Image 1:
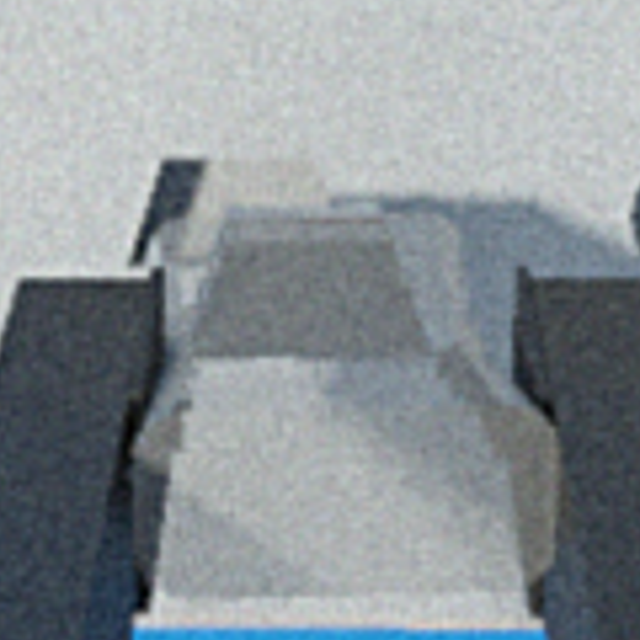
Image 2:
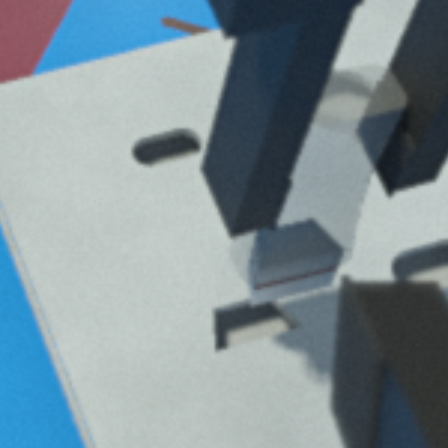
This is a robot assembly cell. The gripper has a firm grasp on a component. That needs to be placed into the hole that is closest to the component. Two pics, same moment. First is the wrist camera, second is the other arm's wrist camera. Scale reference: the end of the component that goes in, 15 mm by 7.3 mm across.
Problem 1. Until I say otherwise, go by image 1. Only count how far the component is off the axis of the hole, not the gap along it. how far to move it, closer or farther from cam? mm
farther, 0.6 mm
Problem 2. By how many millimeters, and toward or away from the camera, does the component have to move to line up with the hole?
0.6 mm away from the camera.
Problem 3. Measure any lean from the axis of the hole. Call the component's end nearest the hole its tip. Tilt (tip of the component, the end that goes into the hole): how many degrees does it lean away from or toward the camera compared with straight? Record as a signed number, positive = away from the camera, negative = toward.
2°
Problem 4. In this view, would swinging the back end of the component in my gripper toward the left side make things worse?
No
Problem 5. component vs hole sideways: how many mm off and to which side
4.6 mm, right
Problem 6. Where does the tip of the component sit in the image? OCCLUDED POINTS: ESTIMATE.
(301,256)
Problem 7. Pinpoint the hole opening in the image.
(239,214)
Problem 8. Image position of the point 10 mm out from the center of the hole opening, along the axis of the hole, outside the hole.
(232,256)
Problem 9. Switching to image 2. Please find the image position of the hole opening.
(250,319)
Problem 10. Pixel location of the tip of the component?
(282,279)
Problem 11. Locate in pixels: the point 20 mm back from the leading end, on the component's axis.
(304,205)
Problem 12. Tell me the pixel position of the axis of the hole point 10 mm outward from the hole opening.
(256,288)
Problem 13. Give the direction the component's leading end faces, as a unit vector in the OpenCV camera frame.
[-0.05, 0.61, 0.79]
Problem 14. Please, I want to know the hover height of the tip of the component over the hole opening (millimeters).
10.3
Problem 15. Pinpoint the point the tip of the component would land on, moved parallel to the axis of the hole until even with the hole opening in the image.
(274,312)
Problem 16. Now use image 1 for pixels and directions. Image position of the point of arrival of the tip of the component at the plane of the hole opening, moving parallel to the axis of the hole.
(304,214)
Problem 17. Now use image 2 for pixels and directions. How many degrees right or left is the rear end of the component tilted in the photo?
2° right.
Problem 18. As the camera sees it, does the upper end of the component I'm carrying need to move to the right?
No
